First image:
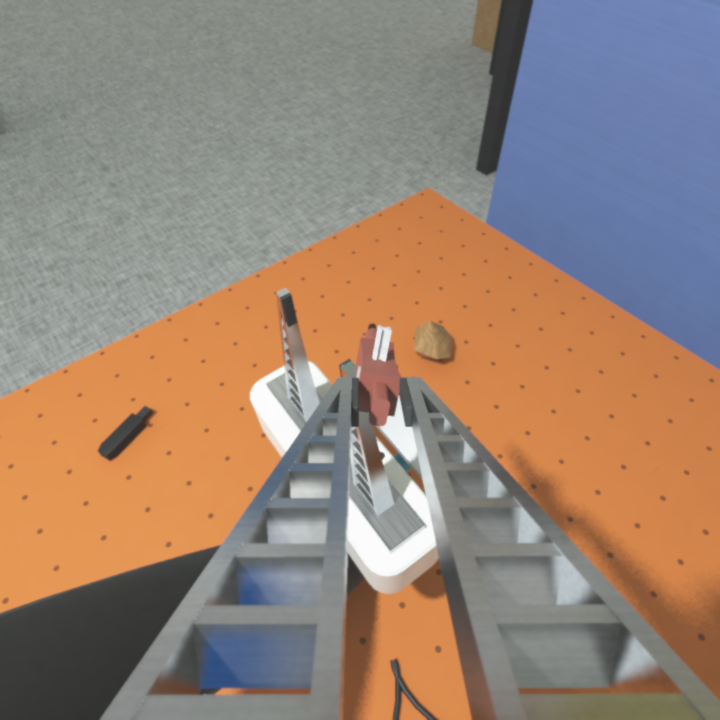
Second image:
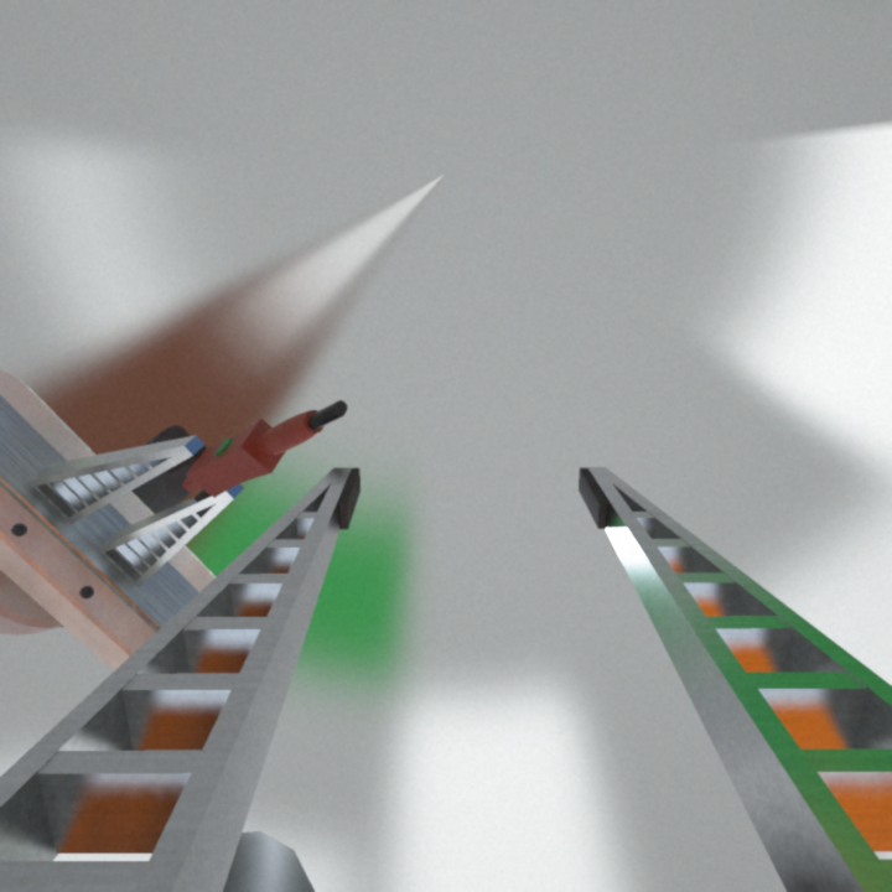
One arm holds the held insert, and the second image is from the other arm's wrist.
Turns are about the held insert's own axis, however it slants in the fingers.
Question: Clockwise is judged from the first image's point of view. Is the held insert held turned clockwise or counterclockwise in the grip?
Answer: clockwise
